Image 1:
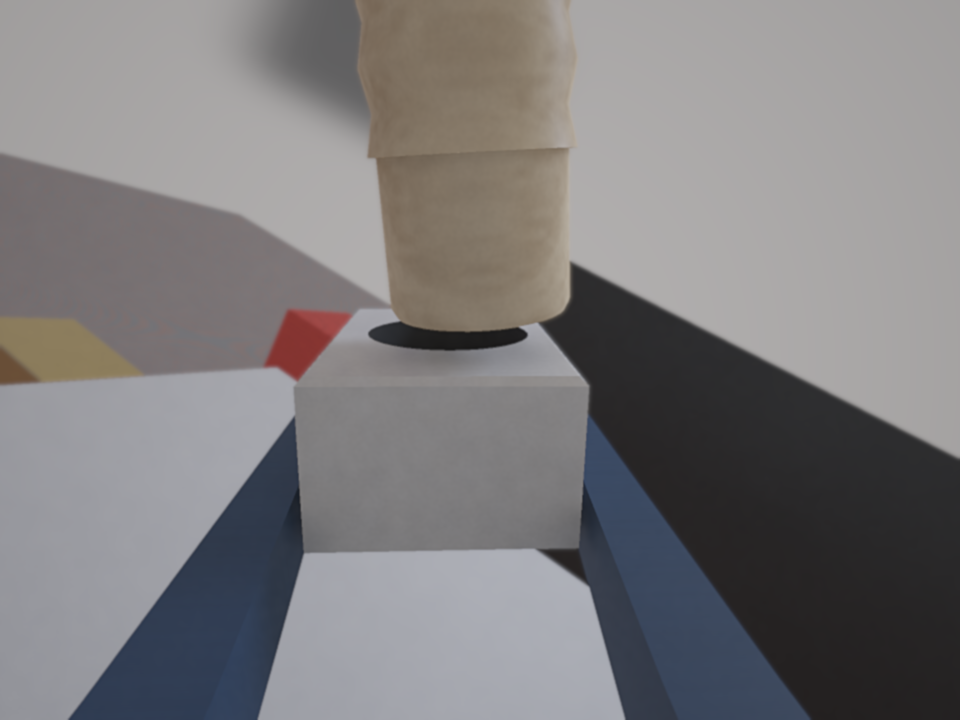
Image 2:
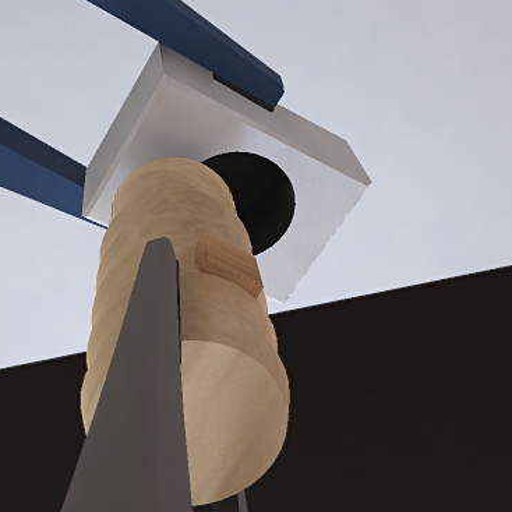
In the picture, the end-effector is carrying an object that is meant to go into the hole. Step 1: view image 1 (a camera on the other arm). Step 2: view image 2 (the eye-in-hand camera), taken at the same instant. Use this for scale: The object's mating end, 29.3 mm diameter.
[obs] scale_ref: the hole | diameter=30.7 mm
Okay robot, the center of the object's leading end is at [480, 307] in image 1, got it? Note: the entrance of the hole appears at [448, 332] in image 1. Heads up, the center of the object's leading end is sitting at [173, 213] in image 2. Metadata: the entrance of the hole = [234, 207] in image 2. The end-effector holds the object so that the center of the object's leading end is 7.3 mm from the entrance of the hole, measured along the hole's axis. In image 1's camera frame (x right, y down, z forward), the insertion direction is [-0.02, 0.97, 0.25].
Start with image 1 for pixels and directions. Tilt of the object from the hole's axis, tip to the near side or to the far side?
far side
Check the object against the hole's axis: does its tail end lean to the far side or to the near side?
near side
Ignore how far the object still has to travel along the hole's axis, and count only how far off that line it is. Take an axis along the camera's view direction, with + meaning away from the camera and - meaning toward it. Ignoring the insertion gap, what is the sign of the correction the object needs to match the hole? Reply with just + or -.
+
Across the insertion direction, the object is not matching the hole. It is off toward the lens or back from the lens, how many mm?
Toward the lens, 14.9 mm.
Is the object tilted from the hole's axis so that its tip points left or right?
right
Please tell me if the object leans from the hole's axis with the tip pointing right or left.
right
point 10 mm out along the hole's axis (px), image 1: [448, 280]
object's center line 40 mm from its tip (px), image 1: [466, 36]
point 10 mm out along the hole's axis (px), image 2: [239, 228]
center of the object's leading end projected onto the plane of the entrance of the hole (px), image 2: [171, 199]
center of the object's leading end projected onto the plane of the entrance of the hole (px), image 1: [479, 350]
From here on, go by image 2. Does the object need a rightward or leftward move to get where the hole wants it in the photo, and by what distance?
Rightward, 14.9 mm
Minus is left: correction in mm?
14.9 mm
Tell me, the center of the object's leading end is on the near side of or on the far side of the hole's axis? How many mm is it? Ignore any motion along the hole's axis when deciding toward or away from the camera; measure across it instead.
near side, 5.8 mm
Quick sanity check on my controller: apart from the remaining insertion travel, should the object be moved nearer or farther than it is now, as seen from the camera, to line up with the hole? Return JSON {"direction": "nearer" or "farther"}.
{"direction": "farther"}
